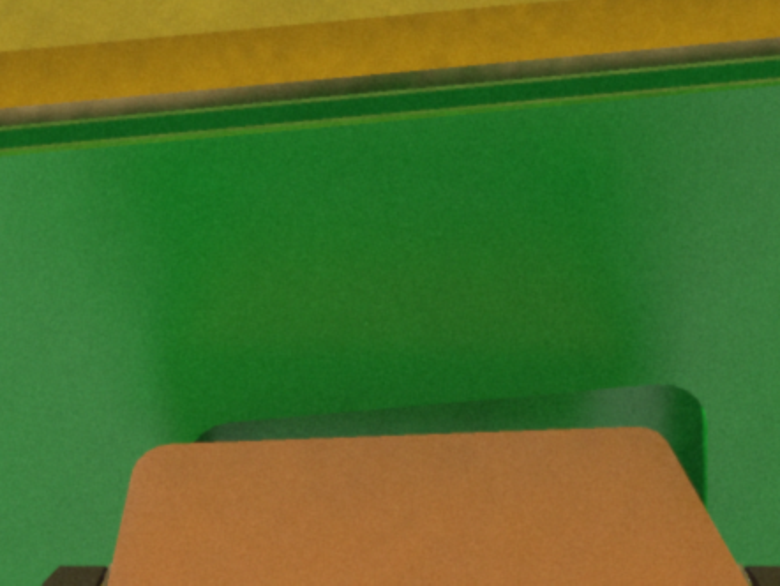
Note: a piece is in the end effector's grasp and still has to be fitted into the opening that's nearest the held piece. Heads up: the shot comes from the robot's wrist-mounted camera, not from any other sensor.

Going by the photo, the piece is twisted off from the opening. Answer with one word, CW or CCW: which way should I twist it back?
CCW

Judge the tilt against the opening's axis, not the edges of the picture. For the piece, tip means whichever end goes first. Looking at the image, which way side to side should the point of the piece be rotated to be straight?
Right

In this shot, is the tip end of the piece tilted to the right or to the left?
It's tilted to the left.

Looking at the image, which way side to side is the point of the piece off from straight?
Left

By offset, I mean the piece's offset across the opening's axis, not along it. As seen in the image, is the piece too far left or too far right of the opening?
Too far left

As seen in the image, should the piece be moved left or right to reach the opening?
Right

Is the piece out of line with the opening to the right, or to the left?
left

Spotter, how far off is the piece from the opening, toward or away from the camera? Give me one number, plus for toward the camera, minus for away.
+4.2 mm

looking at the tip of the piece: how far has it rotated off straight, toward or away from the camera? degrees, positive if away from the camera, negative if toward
-1.8°

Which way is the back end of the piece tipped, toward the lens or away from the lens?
Away from the lens

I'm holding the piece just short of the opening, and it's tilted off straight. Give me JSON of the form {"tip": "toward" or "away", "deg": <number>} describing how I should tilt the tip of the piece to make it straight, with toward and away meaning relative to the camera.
{"tip": "away", "deg": 1.8}
